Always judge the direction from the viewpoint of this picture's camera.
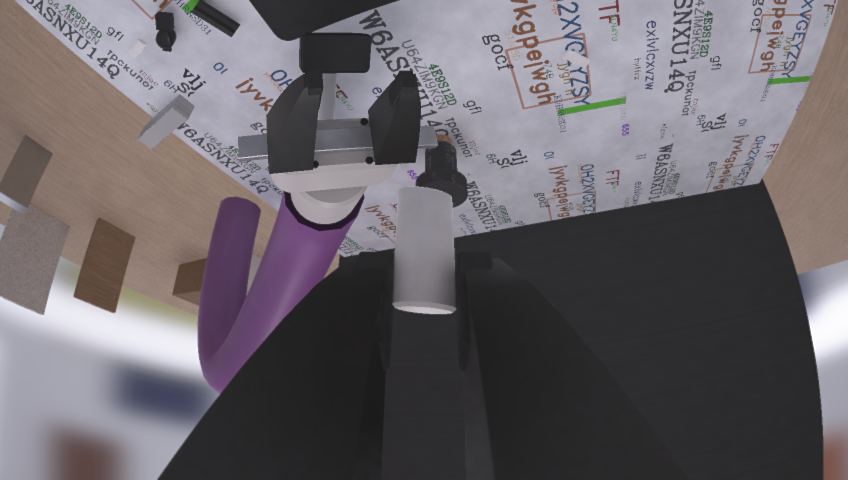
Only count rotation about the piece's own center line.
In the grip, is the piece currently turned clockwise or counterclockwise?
clockwise
